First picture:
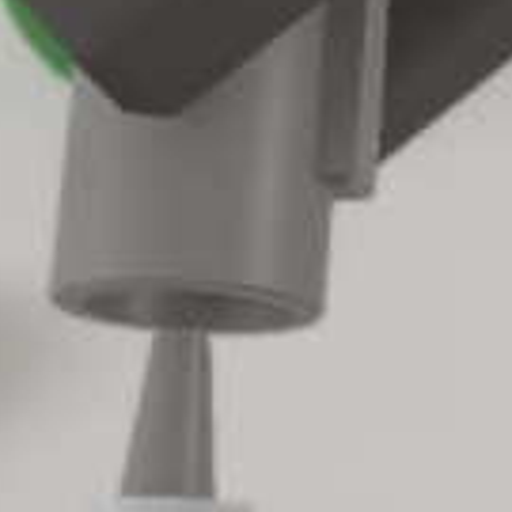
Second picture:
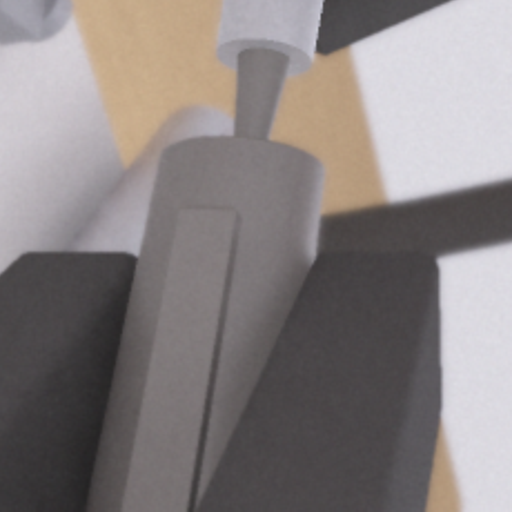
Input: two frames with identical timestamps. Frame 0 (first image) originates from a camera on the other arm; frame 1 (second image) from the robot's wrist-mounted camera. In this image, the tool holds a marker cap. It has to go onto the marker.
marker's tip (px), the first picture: (182, 337)
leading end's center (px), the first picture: (188, 311)
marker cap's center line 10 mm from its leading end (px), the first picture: (204, 149)
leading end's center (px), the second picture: (244, 162)
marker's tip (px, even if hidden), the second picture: (249, 147)
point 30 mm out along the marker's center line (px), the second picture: (194, 489)
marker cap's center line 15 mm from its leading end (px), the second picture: (218, 321)
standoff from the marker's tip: 1.6 mm
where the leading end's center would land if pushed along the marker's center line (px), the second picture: (247, 147)
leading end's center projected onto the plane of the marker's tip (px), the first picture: (186, 337)
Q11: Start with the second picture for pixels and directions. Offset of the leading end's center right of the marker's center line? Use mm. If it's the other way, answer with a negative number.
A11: -0.3
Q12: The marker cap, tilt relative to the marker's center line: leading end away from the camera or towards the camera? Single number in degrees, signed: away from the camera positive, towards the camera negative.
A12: 0
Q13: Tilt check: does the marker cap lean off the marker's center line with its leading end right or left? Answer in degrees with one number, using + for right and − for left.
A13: 0
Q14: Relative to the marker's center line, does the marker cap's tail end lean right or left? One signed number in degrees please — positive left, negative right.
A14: 0
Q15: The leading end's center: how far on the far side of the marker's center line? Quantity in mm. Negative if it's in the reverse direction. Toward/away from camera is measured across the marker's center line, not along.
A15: -0.1
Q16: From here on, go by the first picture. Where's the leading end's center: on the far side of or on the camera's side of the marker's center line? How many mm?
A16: 0.2 mm to the far side
